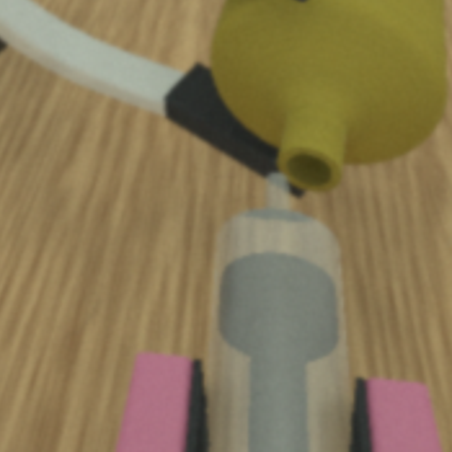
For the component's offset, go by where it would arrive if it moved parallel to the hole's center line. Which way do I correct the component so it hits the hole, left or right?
right
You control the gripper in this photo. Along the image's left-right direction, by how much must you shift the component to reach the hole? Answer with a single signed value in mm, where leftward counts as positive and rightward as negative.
-5 mm
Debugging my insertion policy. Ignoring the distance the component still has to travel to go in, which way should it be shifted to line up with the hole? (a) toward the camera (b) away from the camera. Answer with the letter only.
b
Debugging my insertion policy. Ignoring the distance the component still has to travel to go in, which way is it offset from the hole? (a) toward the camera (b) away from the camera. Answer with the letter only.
a
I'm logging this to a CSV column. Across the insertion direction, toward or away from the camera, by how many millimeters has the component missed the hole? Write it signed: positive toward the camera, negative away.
2
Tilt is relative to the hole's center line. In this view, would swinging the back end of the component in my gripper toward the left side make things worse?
No
